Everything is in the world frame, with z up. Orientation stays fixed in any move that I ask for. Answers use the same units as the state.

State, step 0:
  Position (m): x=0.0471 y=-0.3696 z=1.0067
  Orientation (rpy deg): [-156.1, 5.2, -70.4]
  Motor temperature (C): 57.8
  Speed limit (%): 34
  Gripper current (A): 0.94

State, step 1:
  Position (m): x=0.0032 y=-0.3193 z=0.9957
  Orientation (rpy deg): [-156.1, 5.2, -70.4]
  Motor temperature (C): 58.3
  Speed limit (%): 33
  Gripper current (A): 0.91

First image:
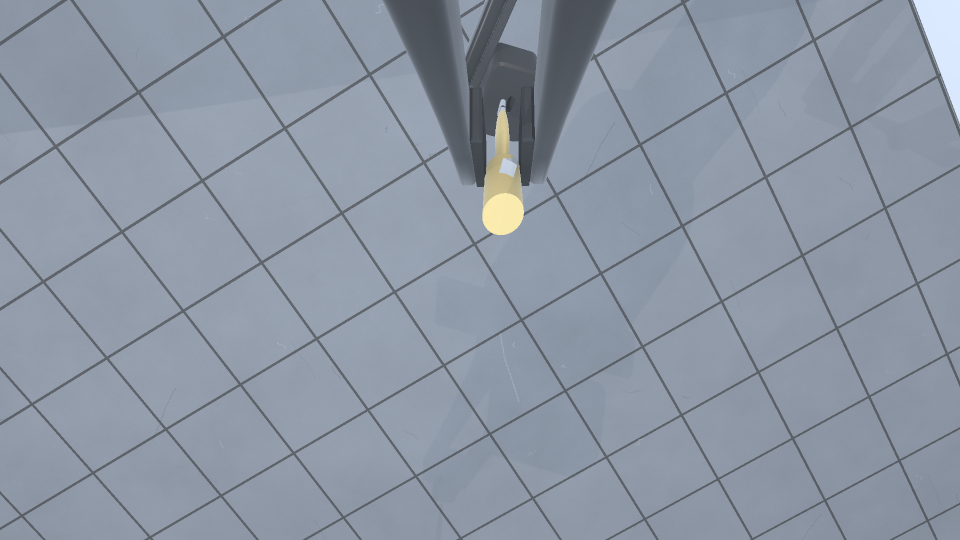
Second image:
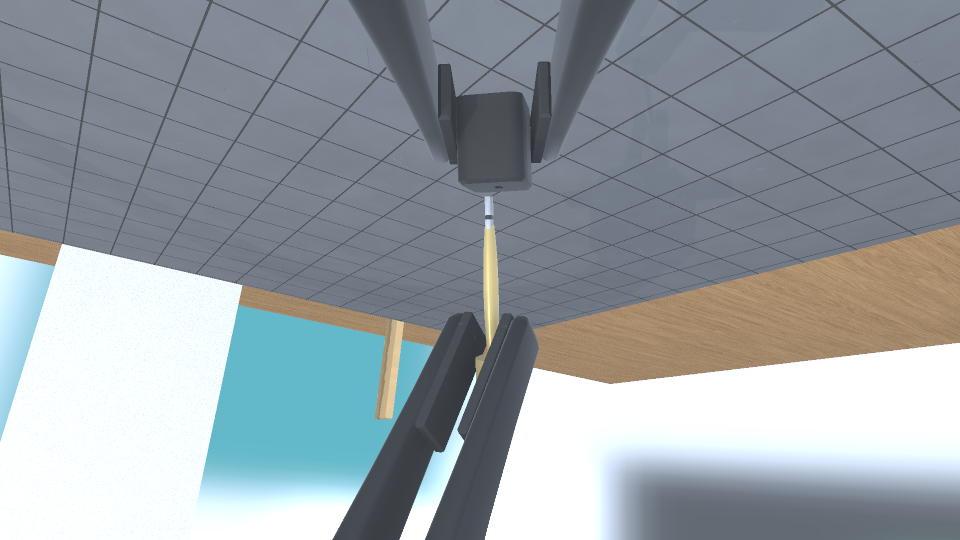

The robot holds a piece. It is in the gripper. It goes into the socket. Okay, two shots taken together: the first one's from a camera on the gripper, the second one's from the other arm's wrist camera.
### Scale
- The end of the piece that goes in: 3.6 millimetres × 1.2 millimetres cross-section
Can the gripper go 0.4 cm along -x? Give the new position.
x=-0.0008 y=-0.3193 z=0.9957
